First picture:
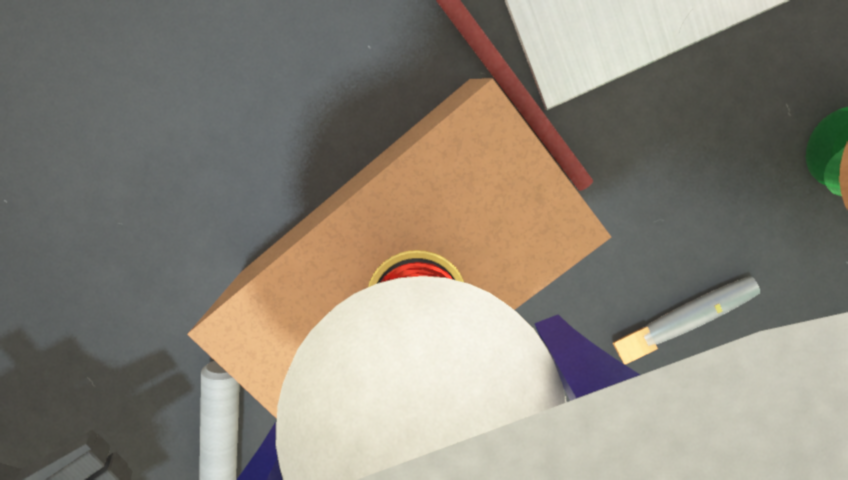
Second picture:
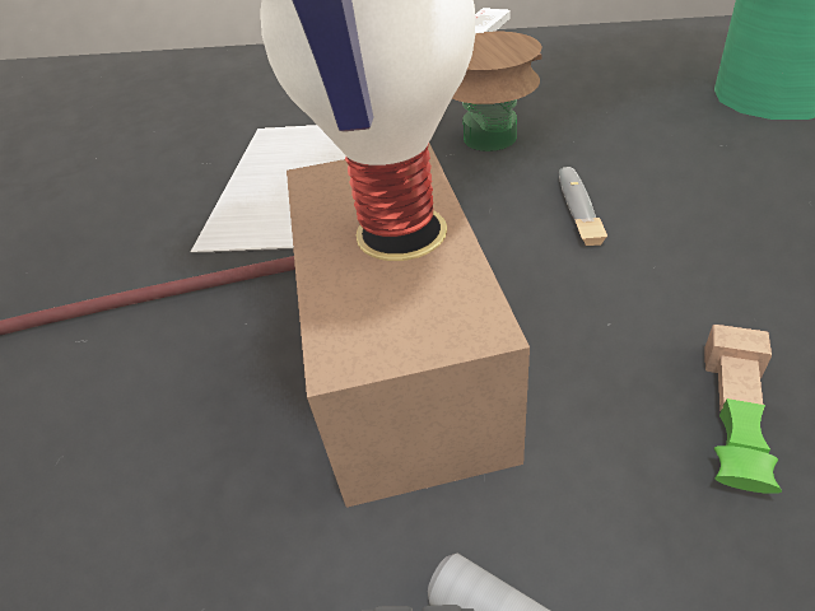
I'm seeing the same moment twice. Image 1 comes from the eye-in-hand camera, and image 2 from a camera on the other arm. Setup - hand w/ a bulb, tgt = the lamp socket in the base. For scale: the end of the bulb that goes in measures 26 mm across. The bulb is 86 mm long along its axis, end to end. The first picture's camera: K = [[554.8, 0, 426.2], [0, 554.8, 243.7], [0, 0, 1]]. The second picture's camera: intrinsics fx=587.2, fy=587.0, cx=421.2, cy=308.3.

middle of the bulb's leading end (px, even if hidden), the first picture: (417, 302)
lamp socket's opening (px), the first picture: (416, 299)
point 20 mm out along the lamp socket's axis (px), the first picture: (418, 327)
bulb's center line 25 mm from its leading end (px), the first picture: (419, 340)
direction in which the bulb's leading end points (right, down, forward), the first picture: [-0.03, -0.29, 0.96]
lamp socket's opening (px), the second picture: (401, 229)
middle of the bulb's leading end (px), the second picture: (396, 215)
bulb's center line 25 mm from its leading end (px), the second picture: (386, 145)
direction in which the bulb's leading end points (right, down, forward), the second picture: [0.09, 0.73, 0.68]
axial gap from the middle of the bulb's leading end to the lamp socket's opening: 5.4 mm
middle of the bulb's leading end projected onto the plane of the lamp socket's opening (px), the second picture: (397, 228)
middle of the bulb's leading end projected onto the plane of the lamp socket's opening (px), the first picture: (417, 295)
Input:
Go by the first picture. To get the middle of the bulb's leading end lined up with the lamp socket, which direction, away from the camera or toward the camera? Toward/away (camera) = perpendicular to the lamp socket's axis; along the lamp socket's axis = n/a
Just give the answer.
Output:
away
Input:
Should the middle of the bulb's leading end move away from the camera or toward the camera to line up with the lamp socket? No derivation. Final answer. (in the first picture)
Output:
away
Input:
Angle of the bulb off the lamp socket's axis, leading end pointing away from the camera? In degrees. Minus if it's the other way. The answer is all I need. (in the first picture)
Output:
0
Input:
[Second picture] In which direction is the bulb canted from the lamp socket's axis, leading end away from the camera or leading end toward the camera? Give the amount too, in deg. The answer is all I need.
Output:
0 degrees
